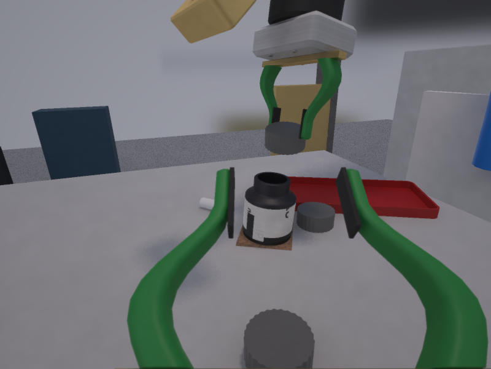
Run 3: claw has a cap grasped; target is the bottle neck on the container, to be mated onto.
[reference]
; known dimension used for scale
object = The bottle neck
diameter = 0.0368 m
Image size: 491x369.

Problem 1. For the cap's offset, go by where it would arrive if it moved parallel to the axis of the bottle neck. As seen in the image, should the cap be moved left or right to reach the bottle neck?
Left

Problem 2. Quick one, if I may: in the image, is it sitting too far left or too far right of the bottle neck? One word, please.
right

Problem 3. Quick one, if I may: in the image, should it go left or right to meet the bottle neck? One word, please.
left

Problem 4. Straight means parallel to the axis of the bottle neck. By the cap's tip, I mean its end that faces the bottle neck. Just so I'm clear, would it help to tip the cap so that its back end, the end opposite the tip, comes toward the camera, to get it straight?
No

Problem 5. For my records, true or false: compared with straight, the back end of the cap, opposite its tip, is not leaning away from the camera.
True

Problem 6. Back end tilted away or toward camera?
toward

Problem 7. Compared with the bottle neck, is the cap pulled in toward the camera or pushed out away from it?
Pushed out

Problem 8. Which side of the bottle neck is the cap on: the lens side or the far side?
the far side

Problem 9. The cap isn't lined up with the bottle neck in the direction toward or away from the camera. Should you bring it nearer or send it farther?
Nearer
